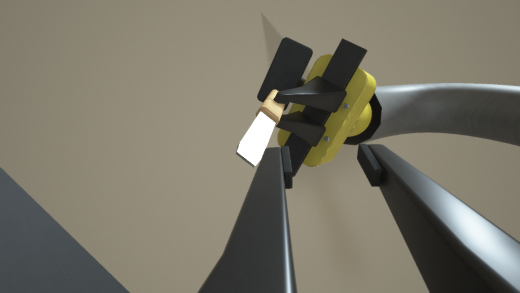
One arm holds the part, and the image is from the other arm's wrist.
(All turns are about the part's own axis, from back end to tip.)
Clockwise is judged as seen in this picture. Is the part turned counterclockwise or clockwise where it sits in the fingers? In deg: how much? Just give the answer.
Clockwise, 12°
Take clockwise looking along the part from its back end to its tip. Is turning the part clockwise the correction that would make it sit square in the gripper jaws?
Yes
